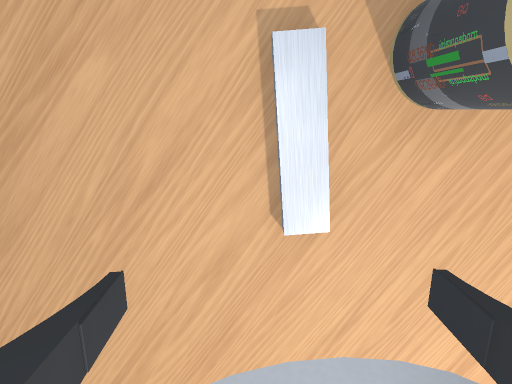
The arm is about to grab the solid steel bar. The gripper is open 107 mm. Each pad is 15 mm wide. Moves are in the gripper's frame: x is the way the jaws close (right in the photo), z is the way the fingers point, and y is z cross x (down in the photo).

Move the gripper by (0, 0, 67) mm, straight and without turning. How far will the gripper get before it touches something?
All the way

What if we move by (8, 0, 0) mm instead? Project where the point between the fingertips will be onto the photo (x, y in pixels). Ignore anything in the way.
(300, 288)

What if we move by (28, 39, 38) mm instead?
(327, 318)
